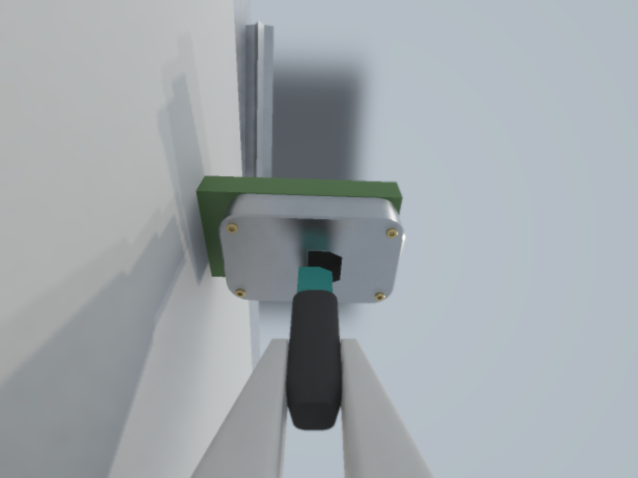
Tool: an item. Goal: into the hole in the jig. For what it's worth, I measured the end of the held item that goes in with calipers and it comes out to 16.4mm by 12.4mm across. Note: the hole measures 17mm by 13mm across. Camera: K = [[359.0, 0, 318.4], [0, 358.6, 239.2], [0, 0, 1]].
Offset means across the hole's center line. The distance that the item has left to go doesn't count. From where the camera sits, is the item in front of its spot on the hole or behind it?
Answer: behind
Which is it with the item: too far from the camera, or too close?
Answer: Too far from the camera, 3.1 mm.
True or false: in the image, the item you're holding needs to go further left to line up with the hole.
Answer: False
